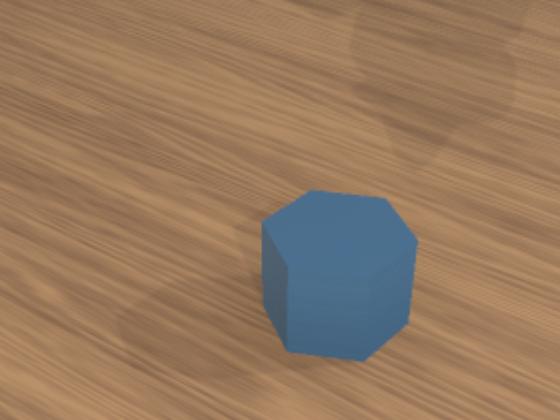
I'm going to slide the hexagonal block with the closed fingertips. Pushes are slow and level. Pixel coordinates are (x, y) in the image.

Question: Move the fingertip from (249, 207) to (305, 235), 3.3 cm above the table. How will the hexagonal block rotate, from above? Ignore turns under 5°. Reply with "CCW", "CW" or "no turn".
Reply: no turn
